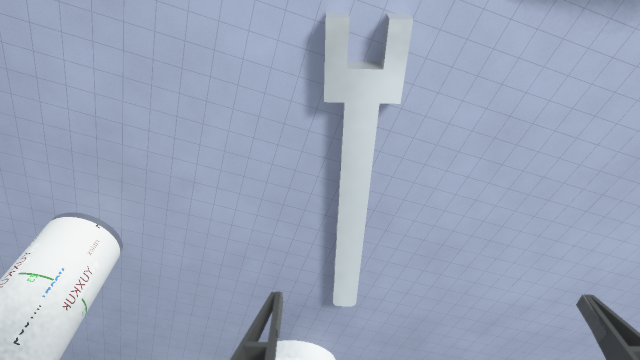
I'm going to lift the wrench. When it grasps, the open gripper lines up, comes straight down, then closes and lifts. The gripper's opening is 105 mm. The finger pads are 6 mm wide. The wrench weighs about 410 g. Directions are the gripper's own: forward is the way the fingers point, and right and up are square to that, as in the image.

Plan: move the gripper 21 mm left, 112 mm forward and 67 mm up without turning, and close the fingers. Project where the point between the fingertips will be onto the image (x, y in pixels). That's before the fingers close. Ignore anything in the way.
[359, 20]

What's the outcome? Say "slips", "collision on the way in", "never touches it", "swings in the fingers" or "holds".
swings in the fingers
